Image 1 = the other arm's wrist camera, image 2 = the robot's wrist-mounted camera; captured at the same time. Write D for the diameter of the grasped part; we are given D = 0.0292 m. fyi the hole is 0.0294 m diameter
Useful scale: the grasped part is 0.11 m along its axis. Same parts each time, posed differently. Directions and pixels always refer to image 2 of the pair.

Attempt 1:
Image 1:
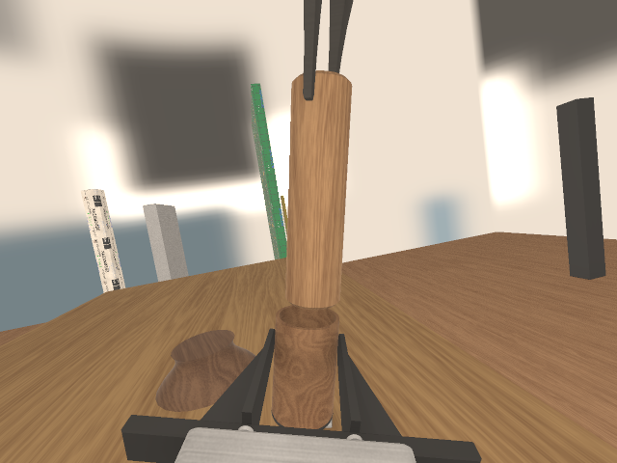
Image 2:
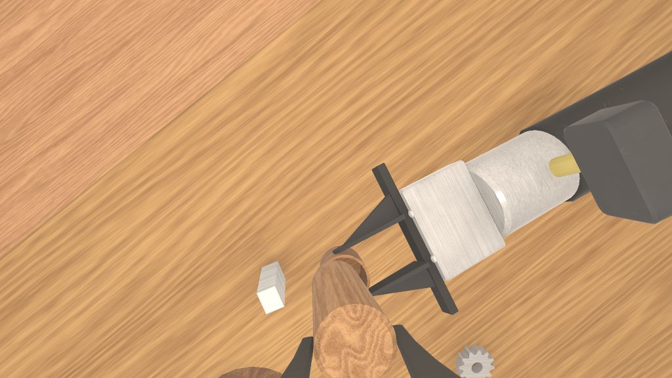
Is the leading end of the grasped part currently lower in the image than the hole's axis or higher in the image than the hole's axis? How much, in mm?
0 mm
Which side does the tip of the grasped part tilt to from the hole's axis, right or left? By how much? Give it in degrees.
2 deg left
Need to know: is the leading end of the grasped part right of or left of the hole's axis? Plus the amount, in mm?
6 mm left
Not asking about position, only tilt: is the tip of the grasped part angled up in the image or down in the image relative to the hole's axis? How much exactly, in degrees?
0 deg

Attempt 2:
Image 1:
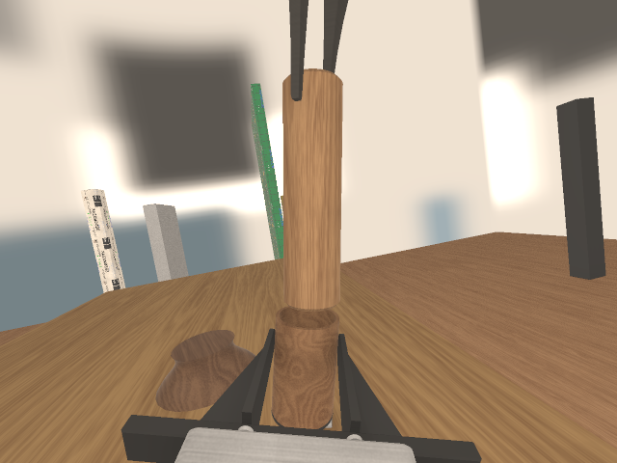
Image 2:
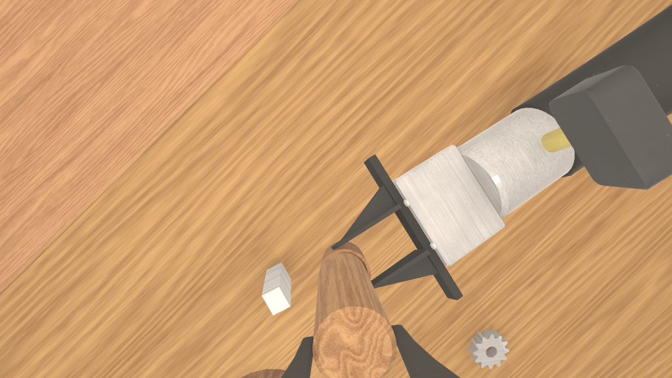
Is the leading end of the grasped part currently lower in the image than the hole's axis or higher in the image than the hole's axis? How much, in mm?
1 mm higher
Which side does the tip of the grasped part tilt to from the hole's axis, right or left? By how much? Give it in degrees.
1 deg left
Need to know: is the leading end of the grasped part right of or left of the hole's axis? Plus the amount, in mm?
2 mm left
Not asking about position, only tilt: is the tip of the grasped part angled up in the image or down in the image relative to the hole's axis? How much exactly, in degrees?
3 deg up
